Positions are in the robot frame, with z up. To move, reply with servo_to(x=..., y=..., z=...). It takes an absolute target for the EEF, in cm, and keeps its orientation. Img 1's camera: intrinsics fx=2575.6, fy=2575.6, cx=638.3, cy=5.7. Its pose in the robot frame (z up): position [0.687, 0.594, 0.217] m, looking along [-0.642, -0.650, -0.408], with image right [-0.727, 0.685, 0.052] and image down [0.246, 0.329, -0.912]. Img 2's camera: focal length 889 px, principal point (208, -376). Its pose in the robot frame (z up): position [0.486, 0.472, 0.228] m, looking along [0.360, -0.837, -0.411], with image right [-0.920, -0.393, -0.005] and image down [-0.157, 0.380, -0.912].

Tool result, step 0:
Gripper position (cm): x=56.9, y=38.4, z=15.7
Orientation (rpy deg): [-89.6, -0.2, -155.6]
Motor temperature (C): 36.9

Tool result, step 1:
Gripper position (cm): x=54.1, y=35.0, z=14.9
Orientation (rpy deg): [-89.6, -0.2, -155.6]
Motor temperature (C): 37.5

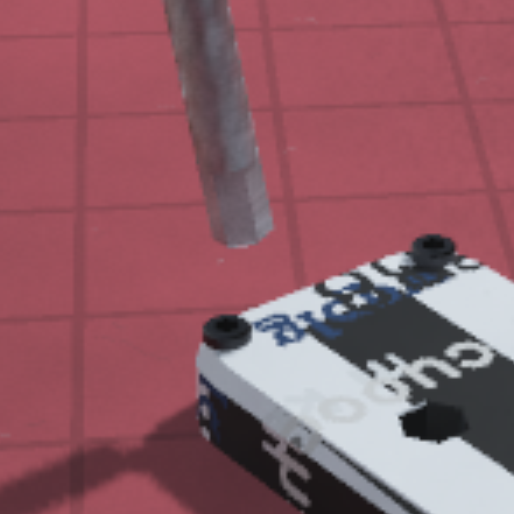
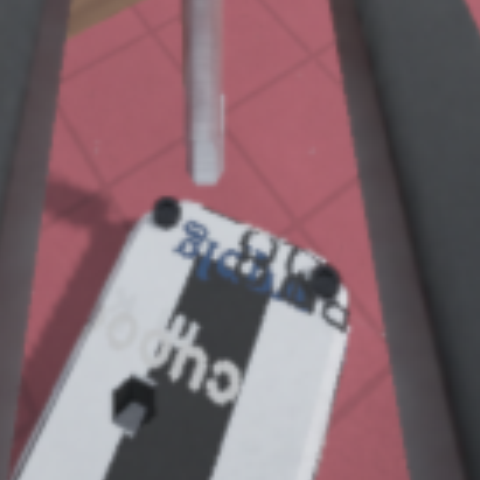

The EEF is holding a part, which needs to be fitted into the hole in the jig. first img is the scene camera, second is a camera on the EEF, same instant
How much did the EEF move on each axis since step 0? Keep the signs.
x=-2.8, y=-3.4, z=-0.8

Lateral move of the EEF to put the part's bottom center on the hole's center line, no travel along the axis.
servo_to(x=53.9, y=38.4, z=14.9)

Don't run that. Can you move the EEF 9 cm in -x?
servo_to(x=45.1, y=35.0, z=14.9)
